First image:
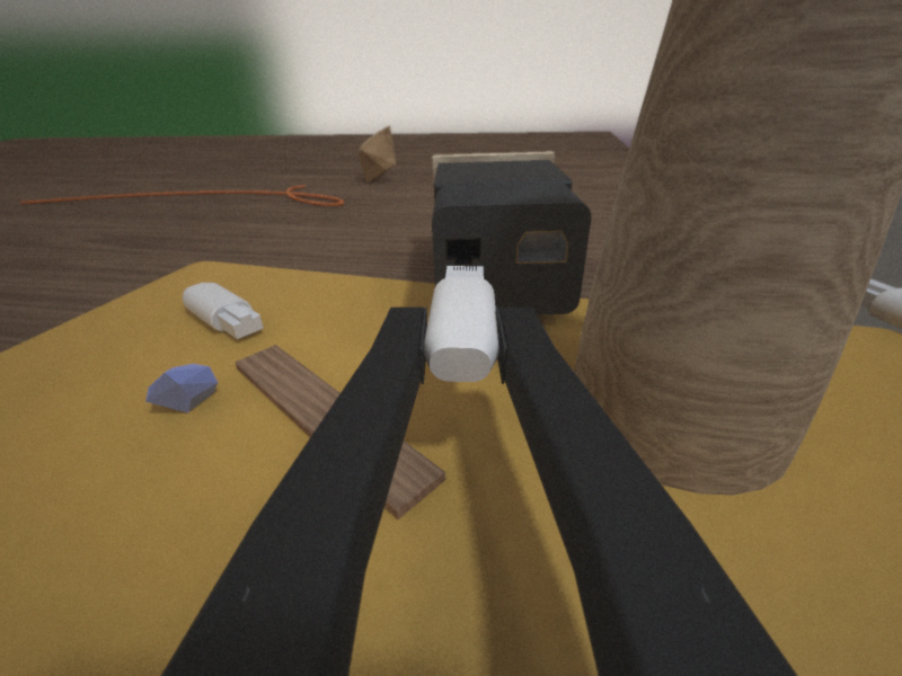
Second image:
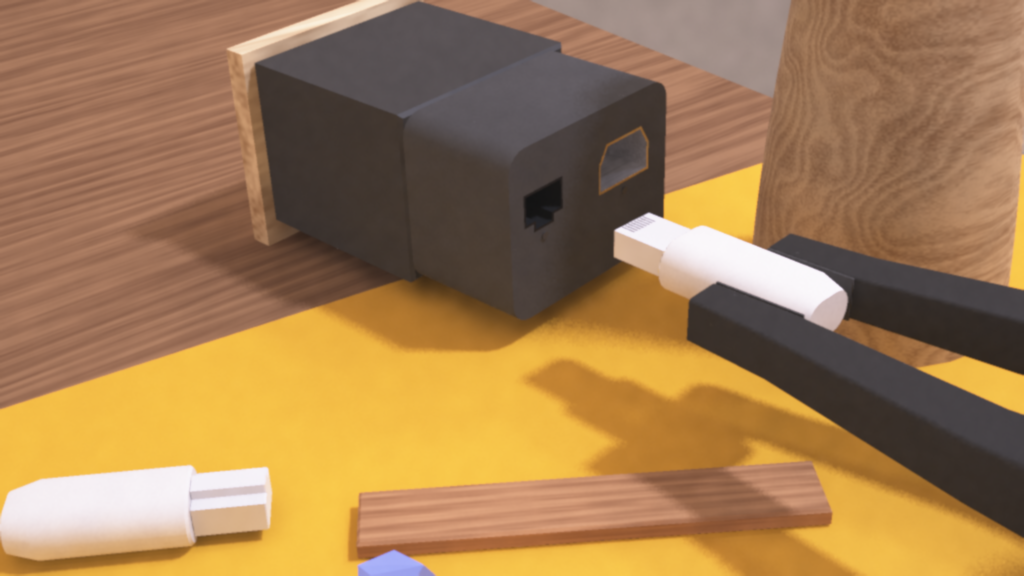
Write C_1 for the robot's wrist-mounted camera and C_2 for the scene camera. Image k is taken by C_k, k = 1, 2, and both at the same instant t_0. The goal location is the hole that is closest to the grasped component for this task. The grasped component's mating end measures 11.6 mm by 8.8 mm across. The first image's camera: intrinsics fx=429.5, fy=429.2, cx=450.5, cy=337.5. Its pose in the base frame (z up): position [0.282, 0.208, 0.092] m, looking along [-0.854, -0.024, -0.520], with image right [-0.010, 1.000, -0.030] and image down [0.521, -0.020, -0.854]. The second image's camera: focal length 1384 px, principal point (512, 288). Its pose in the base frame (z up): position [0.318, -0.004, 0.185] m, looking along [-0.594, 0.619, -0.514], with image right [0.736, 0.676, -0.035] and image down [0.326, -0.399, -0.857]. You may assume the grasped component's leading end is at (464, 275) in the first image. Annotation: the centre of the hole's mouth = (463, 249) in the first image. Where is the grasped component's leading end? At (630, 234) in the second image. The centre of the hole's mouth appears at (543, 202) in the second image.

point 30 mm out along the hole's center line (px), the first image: (464, 281)
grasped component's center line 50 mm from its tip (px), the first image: (460, 361)
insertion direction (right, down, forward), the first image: [0.01, -0.52, 0.85]
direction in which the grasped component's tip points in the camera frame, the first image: [0.05, -0.52, 0.85]
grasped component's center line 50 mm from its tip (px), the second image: (821, 313)
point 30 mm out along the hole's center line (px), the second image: (645, 241)
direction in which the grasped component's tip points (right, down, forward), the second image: [-0.71, -0.34, 0.62]
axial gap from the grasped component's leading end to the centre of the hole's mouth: 25.7 mm
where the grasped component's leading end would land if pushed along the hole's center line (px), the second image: (543, 201)
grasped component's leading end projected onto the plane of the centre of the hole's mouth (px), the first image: (463, 248)
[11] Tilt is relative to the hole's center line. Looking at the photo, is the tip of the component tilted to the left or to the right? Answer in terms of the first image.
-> To the right.
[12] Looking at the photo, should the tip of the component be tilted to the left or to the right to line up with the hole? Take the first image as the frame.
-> To the left.
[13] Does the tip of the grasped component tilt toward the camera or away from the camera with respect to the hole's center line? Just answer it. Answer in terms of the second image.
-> away
